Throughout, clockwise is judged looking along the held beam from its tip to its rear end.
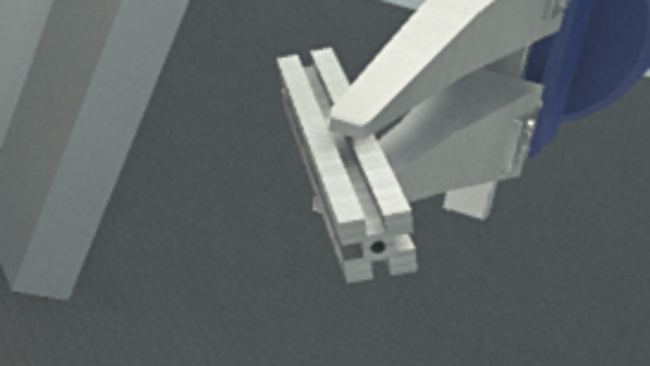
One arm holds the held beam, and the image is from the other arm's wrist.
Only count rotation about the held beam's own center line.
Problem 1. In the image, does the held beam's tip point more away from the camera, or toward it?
Toward
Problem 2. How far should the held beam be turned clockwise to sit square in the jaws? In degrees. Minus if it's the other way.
17
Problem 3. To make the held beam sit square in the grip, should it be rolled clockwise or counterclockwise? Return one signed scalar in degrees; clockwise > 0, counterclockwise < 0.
17
